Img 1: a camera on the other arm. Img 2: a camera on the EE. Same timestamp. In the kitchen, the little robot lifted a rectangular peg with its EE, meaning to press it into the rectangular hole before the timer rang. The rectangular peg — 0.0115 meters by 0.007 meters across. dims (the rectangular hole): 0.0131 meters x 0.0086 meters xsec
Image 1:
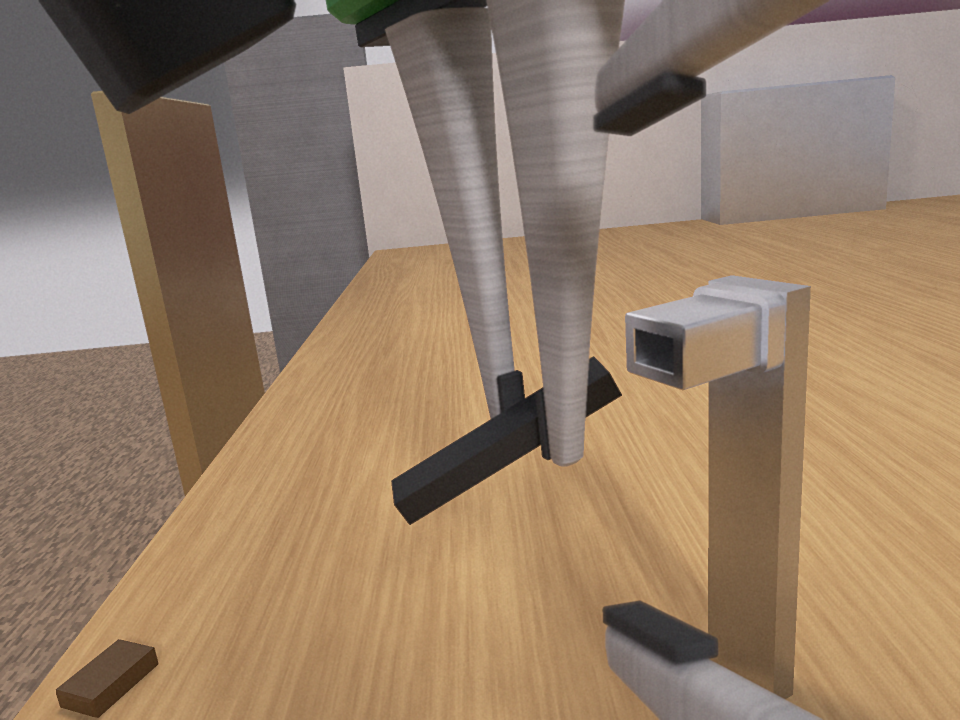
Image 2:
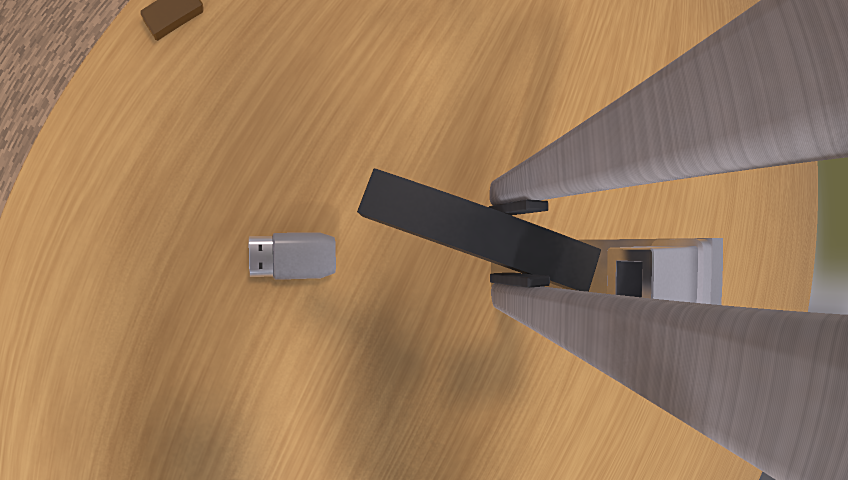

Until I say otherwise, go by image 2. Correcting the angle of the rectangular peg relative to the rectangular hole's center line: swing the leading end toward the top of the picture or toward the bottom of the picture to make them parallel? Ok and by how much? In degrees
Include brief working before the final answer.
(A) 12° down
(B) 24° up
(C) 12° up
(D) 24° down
Leading end at (589, 271)
50 mm back along its center line: (402, 204)
If it were straight, that would be at (403, 285)
The difference has a component of 93.5 px toward the top of the picture
At about 4.6 px/mm, that's 93.5 / 4.6 = 20.3 mm
Its rear end leans asin(20.3 / 50) = 24° that way, so its leading end points toward the bottom of the picture
Final answer: B
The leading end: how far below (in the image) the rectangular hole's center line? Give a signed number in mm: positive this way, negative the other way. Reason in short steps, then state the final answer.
Leading end at (589, 271), rectangular hole at (628, 286)
Gap along the axis ≈ 10.6 mm
Pushed straight in, it lands at (615, 269)
Its miss has a component of 18.6 px toward the top of the picture
Scale that way ≈ 3.76 px/mm
Offset = 18.6 / 3.76 = 4.9 mm
Final answer: -4.9
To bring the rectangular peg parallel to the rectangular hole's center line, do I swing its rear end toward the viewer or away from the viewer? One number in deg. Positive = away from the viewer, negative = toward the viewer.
-24
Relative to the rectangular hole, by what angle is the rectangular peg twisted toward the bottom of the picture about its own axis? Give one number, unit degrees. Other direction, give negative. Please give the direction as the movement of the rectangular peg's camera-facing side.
-1
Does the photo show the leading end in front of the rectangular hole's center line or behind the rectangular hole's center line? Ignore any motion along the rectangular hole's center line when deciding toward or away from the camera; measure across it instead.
behind
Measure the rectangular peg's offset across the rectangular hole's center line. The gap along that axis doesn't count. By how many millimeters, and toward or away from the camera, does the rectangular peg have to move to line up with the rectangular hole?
3.9 mm toward the camera.
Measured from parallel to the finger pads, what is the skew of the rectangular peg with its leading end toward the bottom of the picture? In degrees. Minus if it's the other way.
20
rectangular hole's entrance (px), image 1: (653, 350)
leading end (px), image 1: (607, 375)
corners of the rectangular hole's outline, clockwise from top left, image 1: (634, 328), (672, 338), (673, 373), (635, 361)
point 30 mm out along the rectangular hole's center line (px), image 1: (551, 379)
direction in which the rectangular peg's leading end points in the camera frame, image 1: [0.85, -0.53, -0.03]
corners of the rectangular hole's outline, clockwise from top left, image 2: (616, 261), (641, 262), (640, 313), (615, 309)
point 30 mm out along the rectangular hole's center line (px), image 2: (545, 298)
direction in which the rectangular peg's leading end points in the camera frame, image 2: [0.94, 0.33, -0.05]
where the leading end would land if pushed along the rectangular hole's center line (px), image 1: (641, 365)
